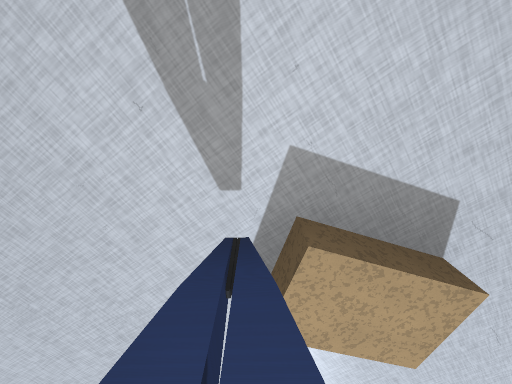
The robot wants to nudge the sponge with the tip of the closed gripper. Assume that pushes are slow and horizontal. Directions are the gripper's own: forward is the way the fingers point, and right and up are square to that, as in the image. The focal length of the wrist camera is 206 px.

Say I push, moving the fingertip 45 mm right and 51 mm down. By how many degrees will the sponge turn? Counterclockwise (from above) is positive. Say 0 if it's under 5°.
21

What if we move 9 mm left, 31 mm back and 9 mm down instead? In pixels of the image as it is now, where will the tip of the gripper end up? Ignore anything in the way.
(207, 310)

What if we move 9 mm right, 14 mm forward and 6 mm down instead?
(255, 234)

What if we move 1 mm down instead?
(237, 242)

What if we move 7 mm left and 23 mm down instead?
(226, 276)
